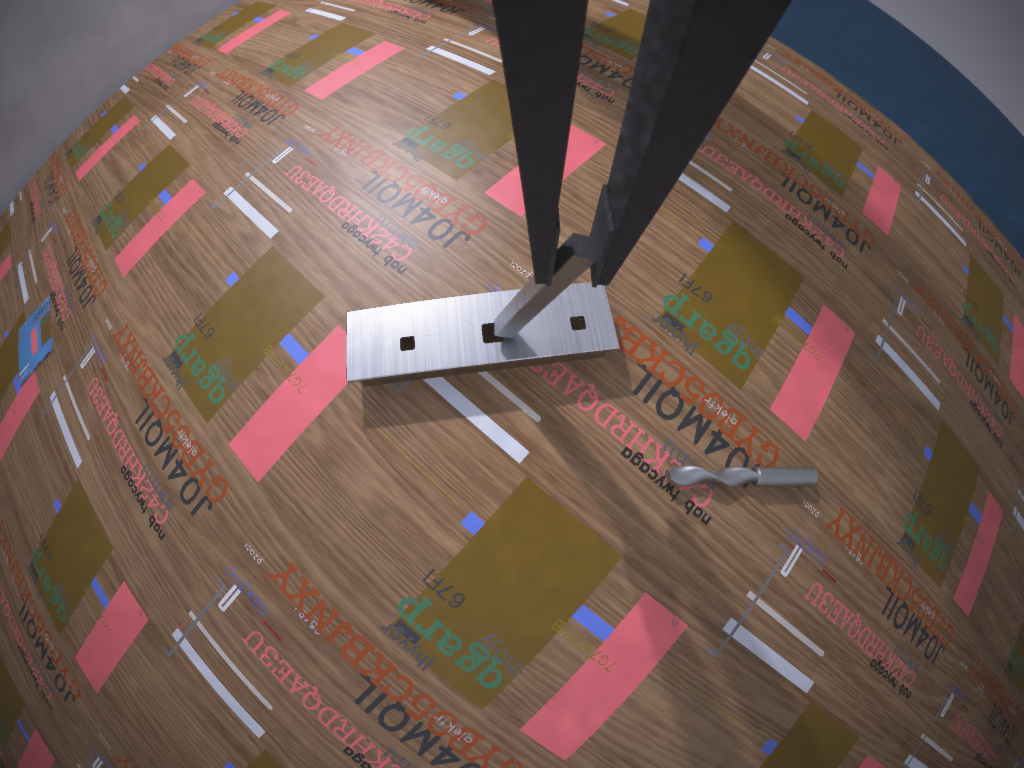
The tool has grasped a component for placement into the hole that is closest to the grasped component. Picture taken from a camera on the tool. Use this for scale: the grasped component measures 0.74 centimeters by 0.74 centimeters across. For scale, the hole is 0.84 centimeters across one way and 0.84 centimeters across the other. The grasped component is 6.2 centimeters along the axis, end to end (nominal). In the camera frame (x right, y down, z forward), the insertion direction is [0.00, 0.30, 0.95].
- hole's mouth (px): (492, 332)
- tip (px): (503, 327)
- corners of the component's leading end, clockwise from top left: (494, 317), (513, 320), (512, 338), (494, 335)
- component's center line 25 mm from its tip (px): (530, 301)
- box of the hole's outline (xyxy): [480, 321, 505, 343]
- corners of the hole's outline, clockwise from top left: (480, 324), (502, 321), (505, 341), (483, 343)
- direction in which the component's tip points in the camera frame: [-0.36, 0.25, 0.90]
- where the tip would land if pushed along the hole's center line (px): (503, 331)
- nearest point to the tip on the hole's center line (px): (492, 328)

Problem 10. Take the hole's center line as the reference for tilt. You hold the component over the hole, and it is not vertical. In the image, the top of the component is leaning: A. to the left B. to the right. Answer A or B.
B

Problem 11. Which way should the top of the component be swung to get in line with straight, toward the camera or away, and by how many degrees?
Away from the camera, 3.5°

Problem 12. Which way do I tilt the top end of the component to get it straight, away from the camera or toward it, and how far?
Away from the camera, 3.5 degrees
